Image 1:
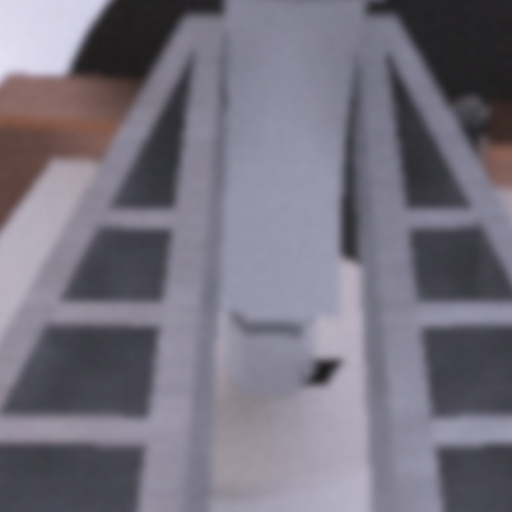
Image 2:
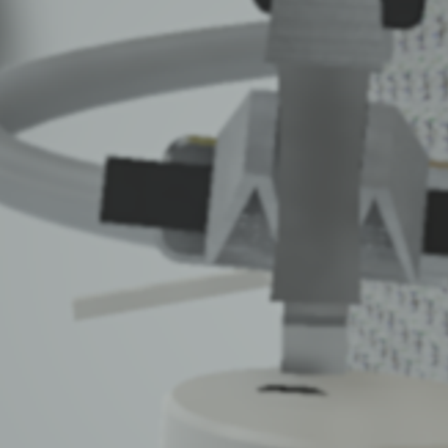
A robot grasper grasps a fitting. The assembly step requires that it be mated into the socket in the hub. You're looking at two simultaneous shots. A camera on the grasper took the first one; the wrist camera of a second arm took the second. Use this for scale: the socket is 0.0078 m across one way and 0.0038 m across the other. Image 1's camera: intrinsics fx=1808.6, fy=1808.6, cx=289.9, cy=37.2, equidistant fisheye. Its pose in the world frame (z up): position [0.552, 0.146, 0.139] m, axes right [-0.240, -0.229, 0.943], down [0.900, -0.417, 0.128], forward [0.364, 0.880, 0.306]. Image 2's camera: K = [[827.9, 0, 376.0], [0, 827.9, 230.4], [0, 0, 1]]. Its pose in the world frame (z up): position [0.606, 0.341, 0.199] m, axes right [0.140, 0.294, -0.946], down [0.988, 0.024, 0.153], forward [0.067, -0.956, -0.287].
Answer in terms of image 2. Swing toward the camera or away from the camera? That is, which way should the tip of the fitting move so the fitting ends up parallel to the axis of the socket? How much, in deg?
Toward, 4.8°
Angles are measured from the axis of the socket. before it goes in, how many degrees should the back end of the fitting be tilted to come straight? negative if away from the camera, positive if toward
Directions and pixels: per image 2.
-4.8°
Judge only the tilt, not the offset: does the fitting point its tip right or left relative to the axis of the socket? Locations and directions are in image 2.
Right
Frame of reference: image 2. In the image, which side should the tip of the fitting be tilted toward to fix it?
Left
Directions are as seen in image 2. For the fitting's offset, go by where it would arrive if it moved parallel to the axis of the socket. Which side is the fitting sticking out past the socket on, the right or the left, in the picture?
right
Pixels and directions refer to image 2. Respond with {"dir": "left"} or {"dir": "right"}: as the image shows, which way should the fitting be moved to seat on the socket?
{"dir": "left"}
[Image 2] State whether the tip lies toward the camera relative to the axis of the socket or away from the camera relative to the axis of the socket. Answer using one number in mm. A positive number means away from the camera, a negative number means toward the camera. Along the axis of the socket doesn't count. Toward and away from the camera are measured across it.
3.5
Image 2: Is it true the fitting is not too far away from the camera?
No
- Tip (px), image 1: (268,383)
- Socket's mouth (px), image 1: (295,372)
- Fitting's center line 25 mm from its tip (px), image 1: (288,80)
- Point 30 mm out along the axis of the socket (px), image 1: (304,24)
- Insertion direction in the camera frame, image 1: [-0.02, 0.91, 0.42]
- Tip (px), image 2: (313,371)
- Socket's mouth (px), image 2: (291,389)
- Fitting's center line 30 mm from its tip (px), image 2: (323,89)
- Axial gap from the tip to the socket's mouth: 1.4 mm
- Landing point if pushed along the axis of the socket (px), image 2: (312,384)
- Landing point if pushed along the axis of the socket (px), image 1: (268,398)
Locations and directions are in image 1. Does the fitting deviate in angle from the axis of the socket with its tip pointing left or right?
Left
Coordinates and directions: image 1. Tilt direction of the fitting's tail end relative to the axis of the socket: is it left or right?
Right
